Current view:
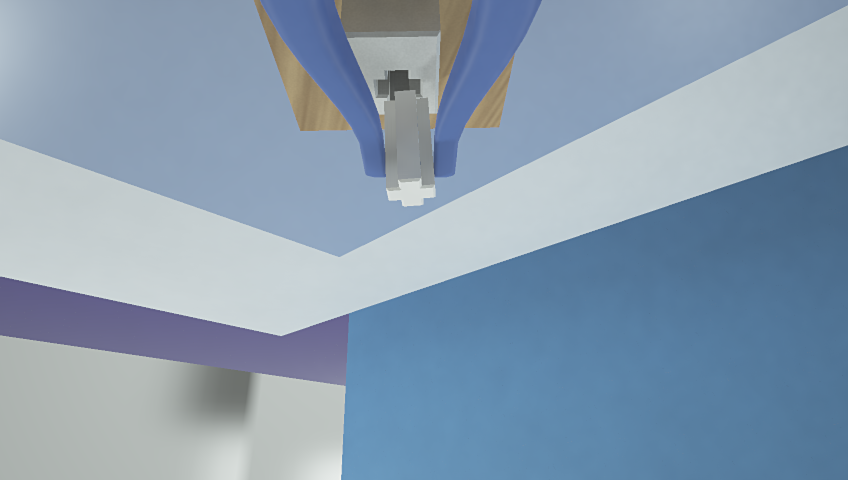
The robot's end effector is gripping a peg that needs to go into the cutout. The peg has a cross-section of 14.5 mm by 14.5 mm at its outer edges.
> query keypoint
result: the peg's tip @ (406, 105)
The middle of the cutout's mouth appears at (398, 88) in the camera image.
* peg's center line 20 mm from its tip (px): (409, 152)
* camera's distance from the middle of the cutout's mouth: 17.1 cm
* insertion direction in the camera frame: [-0.02, -0.90, 0.44]
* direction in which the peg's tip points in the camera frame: [-0.06, -0.88, 0.46]
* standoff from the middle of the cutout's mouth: 6.3 mm
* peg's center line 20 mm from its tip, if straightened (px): (407, 153)
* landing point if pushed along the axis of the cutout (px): (406, 90)
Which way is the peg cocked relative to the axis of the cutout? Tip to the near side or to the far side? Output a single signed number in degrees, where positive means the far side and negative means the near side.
1
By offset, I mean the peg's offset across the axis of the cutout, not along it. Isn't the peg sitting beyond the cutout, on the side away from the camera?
Yes
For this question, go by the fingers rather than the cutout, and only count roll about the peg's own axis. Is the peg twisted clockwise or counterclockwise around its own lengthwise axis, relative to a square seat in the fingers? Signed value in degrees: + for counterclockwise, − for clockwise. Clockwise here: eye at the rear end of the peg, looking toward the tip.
3
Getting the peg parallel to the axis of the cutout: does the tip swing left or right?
right
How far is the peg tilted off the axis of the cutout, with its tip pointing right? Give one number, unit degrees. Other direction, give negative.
-2
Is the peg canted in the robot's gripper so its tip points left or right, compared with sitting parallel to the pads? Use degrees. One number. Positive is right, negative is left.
-3
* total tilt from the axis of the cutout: 2°
